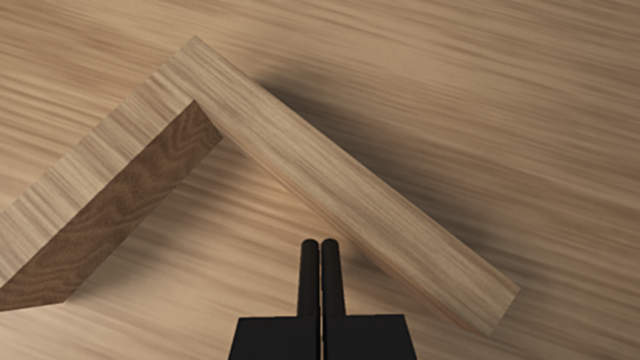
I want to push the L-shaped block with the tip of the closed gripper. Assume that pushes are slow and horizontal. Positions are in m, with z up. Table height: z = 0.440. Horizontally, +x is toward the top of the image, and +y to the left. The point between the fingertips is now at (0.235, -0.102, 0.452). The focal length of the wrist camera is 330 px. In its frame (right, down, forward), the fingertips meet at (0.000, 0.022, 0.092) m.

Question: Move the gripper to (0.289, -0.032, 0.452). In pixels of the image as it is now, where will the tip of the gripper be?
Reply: (101, 85)

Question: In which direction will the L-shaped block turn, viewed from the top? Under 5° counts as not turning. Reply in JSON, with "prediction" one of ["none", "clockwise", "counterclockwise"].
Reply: {"prediction": "none"}

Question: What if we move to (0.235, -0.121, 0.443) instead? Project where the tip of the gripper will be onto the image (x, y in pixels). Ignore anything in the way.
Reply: (382, 259)

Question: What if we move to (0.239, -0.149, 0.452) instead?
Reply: (486, 243)
